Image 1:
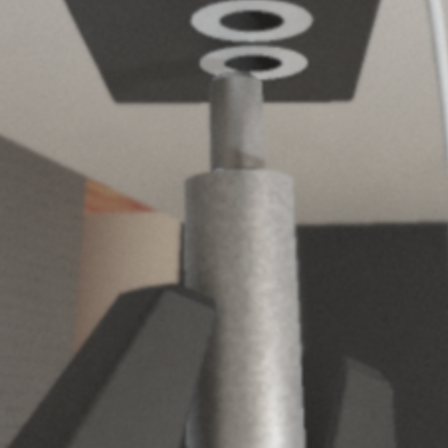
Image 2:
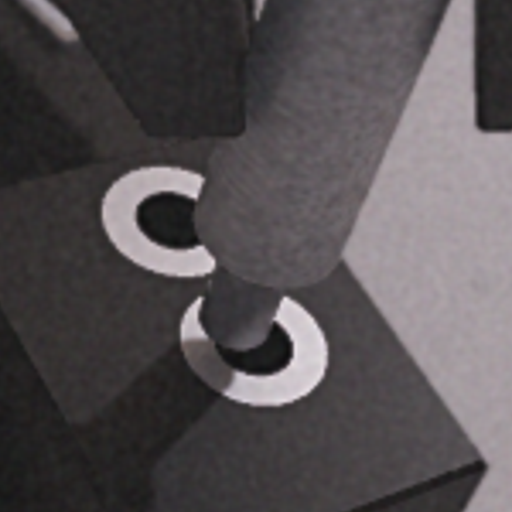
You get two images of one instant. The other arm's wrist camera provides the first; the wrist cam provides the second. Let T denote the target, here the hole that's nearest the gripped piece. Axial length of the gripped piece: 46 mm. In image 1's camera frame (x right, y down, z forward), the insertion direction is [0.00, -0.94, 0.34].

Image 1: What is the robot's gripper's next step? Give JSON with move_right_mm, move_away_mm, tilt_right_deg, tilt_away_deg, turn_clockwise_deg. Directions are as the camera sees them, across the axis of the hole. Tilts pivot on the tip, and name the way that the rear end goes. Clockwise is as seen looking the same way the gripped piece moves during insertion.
{"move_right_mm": 1.9, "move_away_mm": 0.9, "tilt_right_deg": -2, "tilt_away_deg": 0, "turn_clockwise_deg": 0}
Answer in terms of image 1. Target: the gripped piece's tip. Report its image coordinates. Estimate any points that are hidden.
(234, 76)
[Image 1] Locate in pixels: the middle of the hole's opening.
(253, 63)
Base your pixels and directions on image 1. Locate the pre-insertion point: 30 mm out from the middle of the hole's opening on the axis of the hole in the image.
(255, 362)
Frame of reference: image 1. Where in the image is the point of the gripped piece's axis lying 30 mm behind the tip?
(243, 380)
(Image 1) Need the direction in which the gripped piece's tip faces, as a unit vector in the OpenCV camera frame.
[-0.03, -0.94, 0.35]
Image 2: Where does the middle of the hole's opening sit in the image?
(254, 344)
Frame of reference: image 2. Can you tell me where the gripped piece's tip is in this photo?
(231, 327)
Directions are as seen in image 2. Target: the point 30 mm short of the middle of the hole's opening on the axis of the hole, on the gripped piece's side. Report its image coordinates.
(361, 56)
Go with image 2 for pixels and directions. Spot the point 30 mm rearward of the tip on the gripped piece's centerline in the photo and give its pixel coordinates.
(346, 27)
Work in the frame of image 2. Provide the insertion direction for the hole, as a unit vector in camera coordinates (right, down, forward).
[-0.25, 0.64, 0.73]
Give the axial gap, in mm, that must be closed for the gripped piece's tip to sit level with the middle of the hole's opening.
1.7 mm
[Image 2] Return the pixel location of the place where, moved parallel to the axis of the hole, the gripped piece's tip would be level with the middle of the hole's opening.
(226, 341)
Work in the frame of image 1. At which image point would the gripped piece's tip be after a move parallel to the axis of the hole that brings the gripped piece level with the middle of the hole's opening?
(234, 60)
